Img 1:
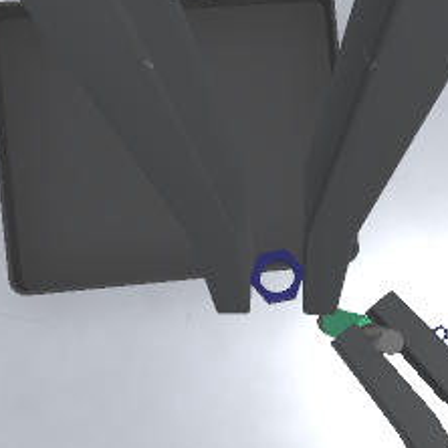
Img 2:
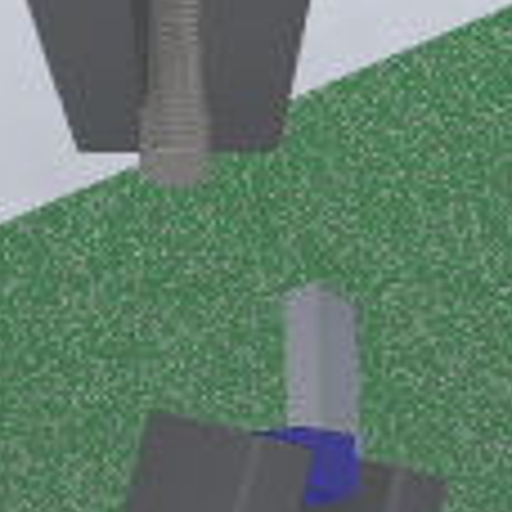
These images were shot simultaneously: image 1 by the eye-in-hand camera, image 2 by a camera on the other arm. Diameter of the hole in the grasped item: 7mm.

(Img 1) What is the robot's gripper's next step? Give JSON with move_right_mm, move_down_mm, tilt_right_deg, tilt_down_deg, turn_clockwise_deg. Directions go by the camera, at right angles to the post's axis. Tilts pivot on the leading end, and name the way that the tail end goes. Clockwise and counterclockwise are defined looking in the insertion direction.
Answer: {"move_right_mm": 26.6, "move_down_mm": 14.1, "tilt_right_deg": 8, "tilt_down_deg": 11, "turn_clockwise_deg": 0}
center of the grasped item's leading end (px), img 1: (277, 279)
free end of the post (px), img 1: (391, 342)
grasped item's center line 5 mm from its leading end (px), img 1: (276, 274)
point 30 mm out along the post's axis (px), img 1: (432, 356)
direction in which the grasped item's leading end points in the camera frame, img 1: [0.00, 0.17, 0.98]
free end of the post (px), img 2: (174, 169)
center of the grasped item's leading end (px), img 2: (299, 439)
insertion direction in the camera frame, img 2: [0.00, -0.78, 0.62]
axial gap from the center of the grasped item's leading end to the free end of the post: 10.8 mm
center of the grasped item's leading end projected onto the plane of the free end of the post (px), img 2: (297, 335)
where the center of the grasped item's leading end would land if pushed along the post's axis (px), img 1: (272, 279)

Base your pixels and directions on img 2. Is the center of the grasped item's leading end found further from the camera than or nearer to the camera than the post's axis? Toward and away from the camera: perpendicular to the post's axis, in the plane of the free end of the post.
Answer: further

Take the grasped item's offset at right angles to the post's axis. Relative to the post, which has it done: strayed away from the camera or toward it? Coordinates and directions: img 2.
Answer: away
